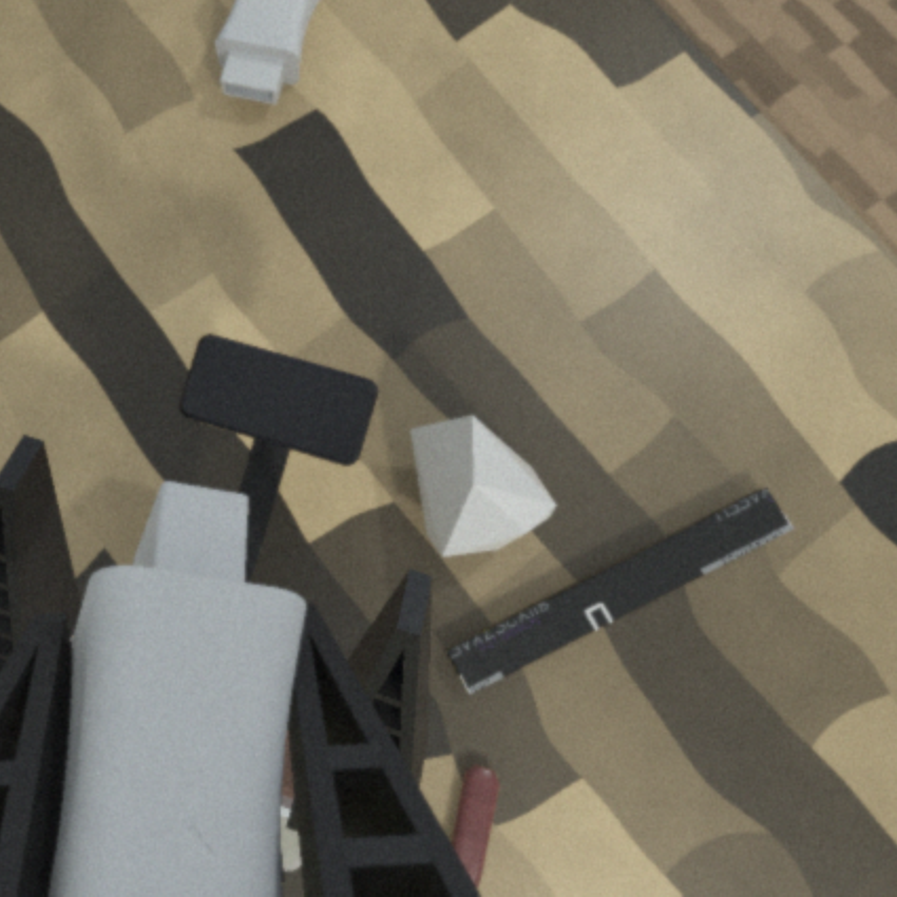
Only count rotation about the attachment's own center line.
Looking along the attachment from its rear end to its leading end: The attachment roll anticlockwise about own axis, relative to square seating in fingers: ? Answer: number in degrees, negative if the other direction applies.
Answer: -14
